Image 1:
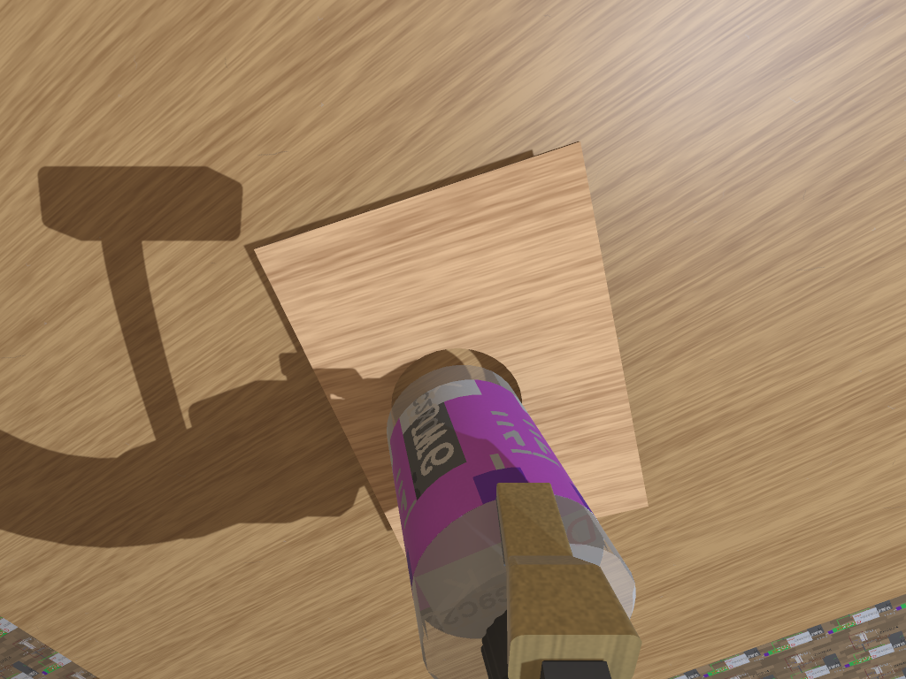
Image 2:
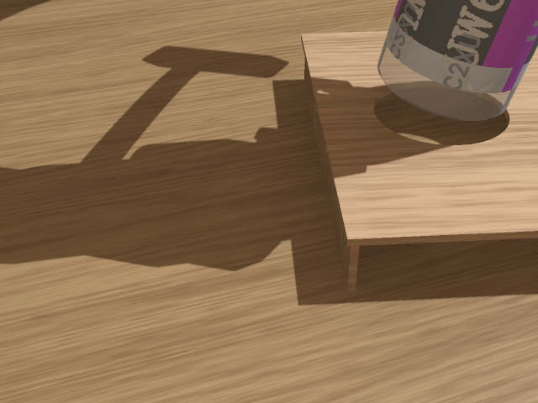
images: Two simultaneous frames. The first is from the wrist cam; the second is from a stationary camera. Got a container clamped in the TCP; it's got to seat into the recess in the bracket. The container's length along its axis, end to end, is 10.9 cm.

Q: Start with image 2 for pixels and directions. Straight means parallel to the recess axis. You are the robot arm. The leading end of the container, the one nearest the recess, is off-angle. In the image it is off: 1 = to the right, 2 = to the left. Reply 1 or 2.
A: 2
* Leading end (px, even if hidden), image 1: [453, 422]
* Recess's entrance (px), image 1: [456, 406]
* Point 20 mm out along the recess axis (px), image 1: [457, 432]
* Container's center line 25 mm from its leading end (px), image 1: [467, 458]
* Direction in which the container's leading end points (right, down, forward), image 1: [-0.21, -0.41, 0.89]
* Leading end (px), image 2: [440, 85]
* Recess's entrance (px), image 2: [440, 110]
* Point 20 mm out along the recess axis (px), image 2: [447, 69]
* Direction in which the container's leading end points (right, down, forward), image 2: [-0.20, 0.75, 0.63]
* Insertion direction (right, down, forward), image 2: [0.01, 0.80, 0.60]
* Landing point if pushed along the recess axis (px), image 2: [437, 110]
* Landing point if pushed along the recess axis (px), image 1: [453, 407]
